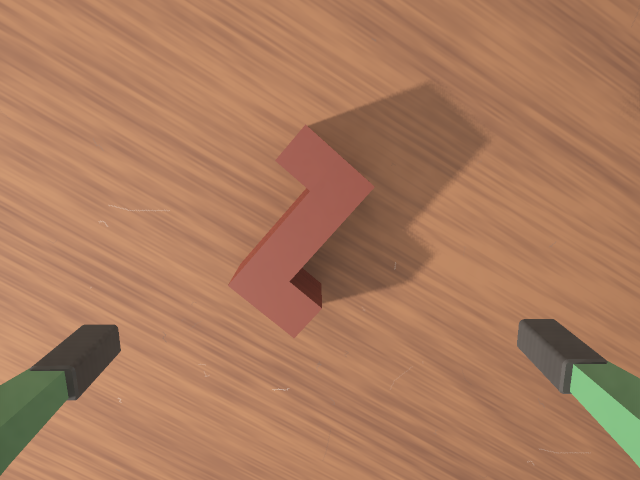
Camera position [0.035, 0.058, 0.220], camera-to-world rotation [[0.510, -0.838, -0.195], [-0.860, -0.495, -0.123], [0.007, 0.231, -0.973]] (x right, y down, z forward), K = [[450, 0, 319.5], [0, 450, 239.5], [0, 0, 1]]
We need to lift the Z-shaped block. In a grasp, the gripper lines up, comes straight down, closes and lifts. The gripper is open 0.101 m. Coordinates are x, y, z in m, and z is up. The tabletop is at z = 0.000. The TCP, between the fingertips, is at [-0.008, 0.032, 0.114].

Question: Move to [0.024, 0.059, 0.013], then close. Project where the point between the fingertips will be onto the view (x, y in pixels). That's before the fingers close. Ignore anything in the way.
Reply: [301, 154]

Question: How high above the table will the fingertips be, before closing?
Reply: 0.013 m

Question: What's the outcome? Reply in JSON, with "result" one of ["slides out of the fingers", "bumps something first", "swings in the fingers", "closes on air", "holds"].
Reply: {"result": "slides out of the fingers"}

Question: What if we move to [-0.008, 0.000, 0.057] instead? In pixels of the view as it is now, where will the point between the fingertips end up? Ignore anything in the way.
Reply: [389, 309]
